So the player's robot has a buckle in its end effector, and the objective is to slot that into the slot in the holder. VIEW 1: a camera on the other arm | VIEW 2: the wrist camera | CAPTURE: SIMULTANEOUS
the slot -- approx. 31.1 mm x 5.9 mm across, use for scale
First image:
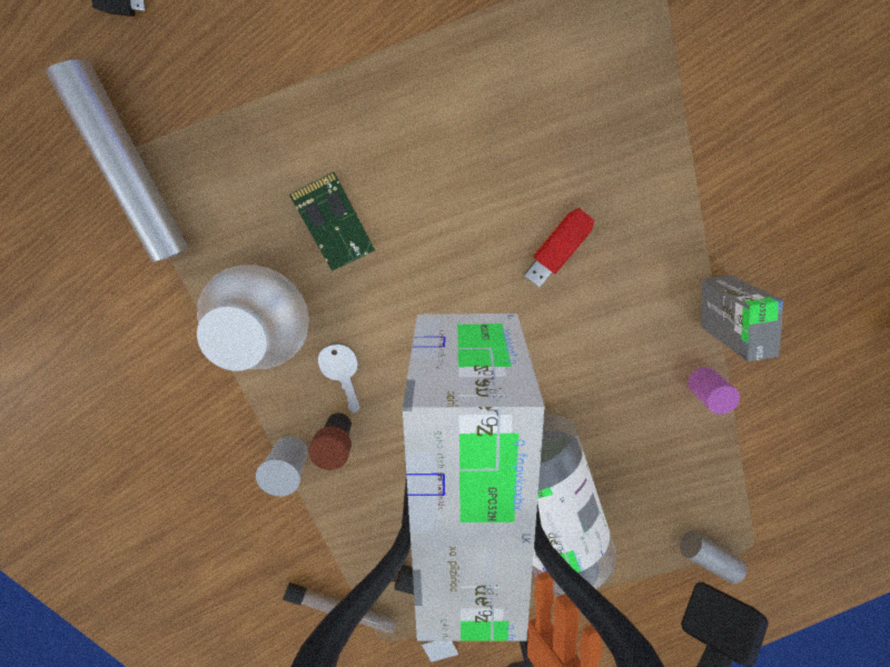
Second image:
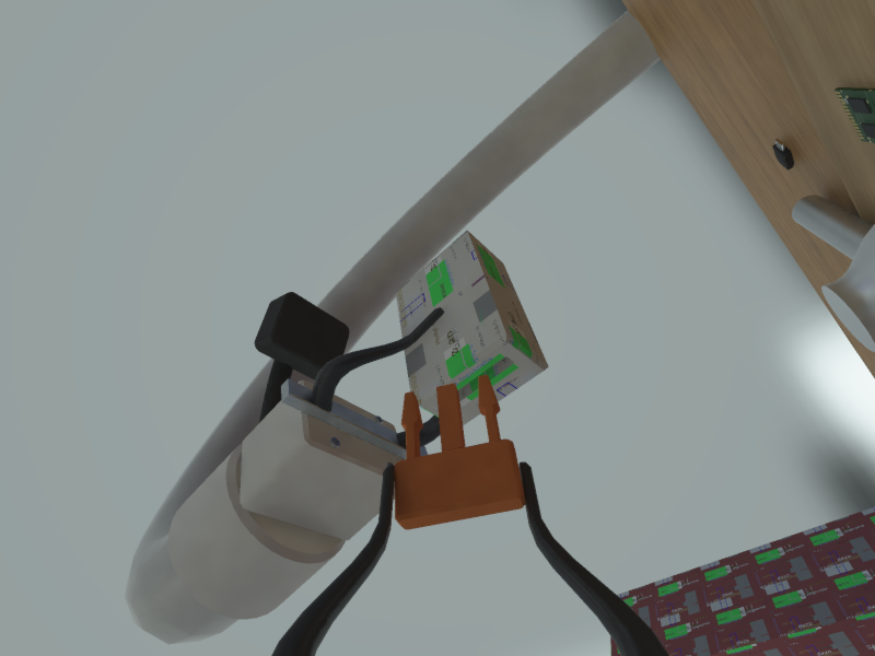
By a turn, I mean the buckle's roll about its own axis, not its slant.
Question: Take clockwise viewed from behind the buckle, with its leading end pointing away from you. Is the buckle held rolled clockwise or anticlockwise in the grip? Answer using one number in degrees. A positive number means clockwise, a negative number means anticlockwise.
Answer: -14

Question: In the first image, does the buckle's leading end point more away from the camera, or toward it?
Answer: Toward

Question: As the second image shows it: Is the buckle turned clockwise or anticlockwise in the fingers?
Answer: Anticlockwise
